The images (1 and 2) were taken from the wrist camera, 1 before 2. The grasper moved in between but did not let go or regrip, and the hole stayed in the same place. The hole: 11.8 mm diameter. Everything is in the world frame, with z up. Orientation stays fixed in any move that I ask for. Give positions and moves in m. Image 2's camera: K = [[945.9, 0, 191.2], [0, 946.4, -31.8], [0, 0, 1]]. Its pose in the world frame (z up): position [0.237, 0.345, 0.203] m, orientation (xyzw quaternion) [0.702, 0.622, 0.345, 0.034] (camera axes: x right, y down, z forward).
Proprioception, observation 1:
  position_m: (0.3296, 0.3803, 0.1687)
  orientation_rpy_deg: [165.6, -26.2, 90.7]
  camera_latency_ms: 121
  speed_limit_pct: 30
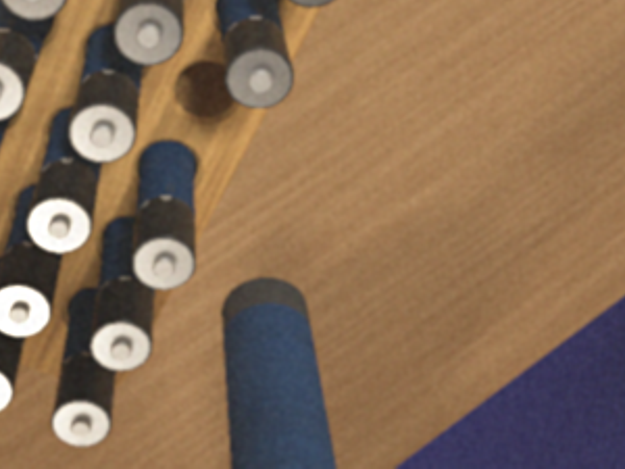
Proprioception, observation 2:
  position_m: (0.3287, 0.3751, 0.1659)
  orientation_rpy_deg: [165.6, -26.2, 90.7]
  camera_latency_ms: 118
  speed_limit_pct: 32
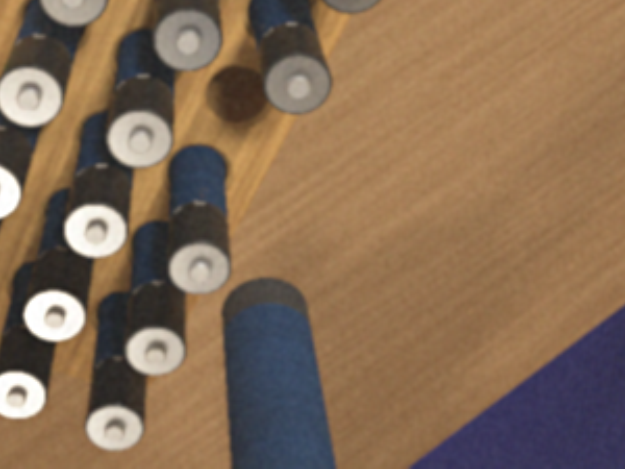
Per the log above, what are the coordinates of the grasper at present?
(0.3287, 0.3751, 0.1659)
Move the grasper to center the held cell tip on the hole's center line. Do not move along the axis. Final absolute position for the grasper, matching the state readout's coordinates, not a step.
(0.3322, 0.3749, 0.1666)
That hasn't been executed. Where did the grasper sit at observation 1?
(0.3296, 0.3803, 0.1687)
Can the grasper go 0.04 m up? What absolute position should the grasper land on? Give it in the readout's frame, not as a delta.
(0.3287, 0.3751, 0.2059)
